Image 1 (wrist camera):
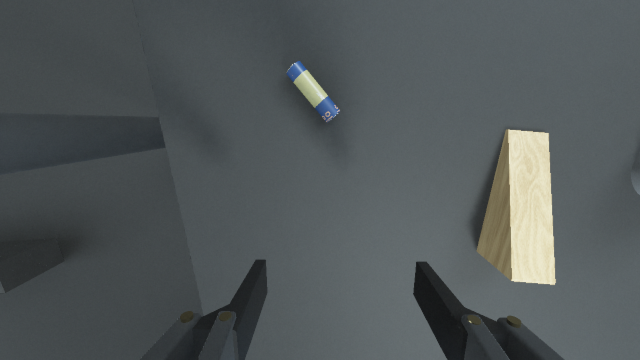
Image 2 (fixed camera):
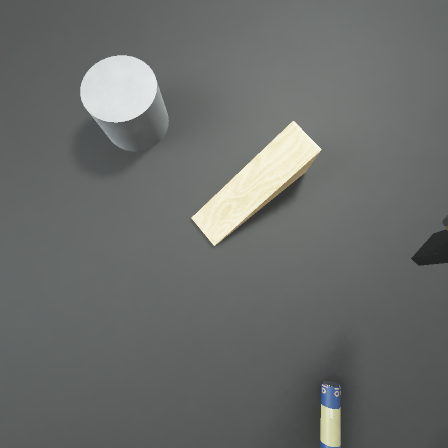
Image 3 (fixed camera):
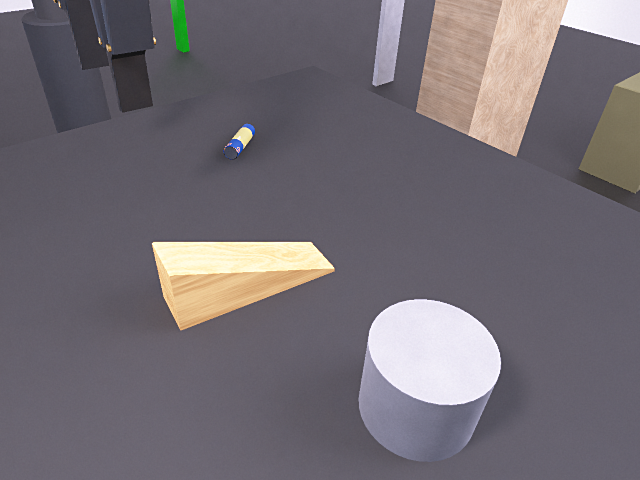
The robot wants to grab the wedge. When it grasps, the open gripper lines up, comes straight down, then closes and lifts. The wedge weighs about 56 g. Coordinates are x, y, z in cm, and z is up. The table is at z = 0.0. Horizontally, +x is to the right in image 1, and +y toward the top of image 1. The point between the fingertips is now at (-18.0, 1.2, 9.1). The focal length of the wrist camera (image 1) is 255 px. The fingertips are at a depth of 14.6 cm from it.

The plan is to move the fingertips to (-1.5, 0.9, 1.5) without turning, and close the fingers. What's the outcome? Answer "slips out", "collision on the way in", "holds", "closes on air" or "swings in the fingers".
holds

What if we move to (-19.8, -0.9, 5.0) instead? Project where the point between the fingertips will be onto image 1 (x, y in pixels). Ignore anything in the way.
(311, 269)

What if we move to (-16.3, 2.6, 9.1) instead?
(369, 255)

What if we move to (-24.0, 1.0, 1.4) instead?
(265, 225)

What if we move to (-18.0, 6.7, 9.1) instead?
(342, 185)

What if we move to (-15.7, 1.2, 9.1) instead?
(380, 277)

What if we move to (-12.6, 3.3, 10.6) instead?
(450, 258)

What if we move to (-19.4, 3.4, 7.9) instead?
(316, 233)

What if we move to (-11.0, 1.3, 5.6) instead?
(437, 247)
